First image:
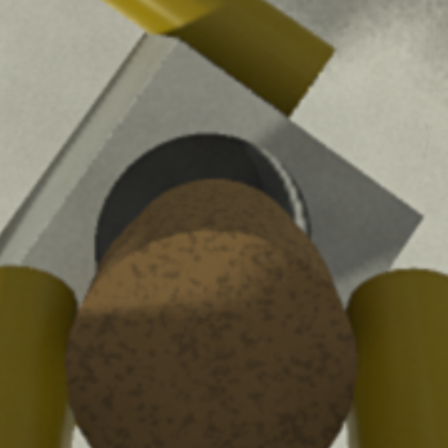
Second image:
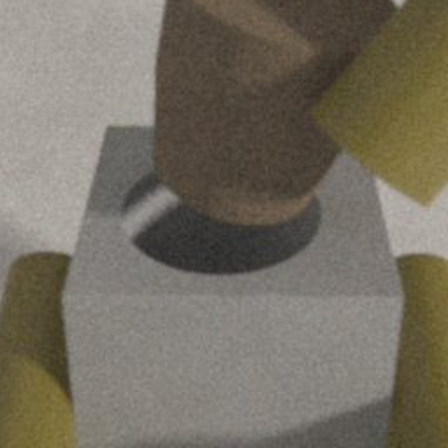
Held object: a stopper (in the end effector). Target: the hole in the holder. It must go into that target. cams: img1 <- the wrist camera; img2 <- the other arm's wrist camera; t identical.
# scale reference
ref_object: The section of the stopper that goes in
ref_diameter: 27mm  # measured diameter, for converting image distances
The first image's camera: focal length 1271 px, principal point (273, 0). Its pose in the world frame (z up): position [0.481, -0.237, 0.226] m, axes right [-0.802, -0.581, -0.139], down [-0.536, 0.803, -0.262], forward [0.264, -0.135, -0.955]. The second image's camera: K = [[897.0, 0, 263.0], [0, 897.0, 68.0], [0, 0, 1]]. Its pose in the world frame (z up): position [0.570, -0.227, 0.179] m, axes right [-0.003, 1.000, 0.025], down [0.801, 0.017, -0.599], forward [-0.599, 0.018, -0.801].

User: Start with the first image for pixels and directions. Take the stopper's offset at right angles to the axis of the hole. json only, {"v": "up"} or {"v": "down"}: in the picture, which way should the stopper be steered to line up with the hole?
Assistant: {"v": "up"}
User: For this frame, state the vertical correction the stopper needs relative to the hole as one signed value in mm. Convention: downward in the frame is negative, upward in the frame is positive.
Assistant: +1.9 mm
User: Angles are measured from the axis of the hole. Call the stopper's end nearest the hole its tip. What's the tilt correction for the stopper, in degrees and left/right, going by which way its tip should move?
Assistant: 11° left
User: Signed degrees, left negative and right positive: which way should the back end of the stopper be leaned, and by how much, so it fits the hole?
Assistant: +11°
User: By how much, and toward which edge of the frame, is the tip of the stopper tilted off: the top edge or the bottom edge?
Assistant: 9° toward the top edge
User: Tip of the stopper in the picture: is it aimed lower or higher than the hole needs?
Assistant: higher
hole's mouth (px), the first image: (205, 243)
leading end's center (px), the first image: (213, 268)
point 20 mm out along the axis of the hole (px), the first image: (237, 277)
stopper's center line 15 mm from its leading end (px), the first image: (212, 319)
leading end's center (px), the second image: (233, 168)
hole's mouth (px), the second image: (221, 208)
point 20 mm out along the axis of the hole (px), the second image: (222, 79)
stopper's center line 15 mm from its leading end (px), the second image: (262, 76)
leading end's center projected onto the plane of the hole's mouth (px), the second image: (233, 204)
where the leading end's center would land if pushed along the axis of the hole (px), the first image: (205, 258)
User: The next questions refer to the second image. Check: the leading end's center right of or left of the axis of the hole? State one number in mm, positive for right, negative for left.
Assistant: +1.6
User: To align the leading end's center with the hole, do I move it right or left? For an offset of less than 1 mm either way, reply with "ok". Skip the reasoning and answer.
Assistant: left
